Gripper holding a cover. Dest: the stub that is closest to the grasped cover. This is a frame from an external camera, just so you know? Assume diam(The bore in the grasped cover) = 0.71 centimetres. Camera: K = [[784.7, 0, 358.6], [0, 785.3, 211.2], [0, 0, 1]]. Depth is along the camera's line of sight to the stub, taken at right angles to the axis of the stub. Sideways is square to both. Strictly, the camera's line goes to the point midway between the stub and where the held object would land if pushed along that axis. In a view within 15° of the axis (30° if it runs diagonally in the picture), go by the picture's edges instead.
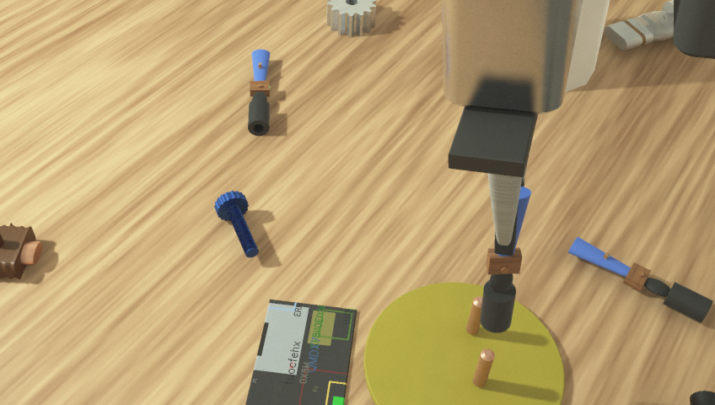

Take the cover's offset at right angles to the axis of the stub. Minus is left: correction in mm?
1 mm
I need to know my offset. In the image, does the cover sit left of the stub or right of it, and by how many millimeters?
Left of it, 1 mm
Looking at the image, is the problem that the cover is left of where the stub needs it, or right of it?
It's left of it.
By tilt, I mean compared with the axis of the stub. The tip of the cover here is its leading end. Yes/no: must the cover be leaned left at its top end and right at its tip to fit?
no
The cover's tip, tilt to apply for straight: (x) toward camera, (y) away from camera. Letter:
y
